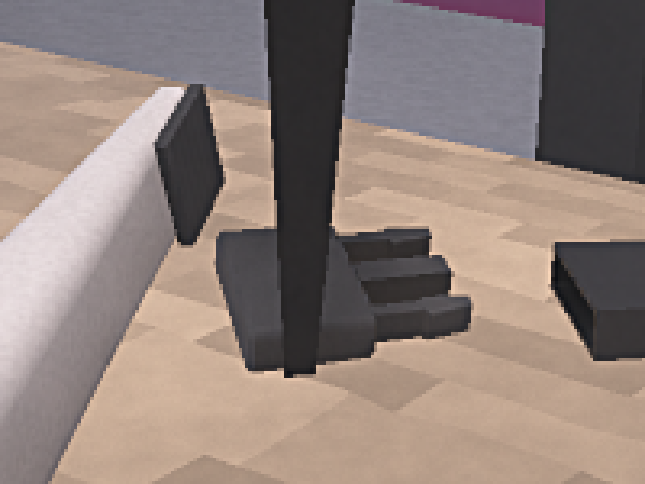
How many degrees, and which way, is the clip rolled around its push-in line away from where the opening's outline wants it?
11.0° clockwise.
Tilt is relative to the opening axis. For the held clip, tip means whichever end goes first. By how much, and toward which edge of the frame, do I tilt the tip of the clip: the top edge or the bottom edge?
3.7° toward the bottom edge
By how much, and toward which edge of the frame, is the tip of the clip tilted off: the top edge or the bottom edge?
3.7° toward the top edge
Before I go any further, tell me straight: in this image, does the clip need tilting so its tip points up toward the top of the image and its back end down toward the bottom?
No
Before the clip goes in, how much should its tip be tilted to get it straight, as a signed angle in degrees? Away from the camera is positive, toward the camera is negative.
-9.6°
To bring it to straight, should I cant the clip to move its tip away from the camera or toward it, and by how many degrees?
Tip toward the camera, 9.6°
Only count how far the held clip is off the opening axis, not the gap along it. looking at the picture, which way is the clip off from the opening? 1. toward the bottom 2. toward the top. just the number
2
